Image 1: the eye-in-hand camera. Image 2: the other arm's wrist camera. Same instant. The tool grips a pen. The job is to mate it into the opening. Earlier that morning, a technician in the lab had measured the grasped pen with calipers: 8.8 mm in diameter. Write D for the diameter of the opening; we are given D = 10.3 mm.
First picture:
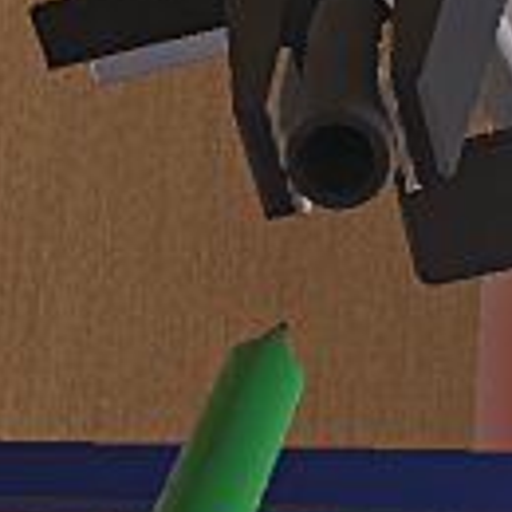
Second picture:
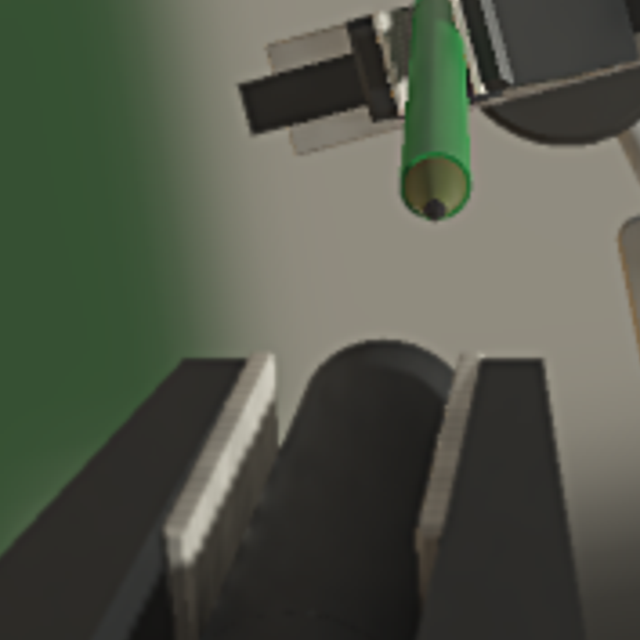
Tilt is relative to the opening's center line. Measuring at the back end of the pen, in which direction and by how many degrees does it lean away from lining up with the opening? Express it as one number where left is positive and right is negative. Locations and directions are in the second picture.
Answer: +6°

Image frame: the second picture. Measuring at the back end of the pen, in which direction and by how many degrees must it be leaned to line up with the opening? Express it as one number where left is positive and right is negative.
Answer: -6°

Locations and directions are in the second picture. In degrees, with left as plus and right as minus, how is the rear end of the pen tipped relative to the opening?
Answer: +6°

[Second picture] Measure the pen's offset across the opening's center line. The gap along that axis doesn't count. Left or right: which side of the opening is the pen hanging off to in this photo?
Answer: left

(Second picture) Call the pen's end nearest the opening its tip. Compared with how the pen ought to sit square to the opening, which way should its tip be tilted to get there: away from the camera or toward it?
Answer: Away from the camera

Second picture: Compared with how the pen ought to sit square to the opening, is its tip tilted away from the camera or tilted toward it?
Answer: Toward it

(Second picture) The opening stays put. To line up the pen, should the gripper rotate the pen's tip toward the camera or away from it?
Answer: Rotate the tip 4° away from the camera.

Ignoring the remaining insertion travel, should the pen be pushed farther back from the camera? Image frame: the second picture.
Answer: No.
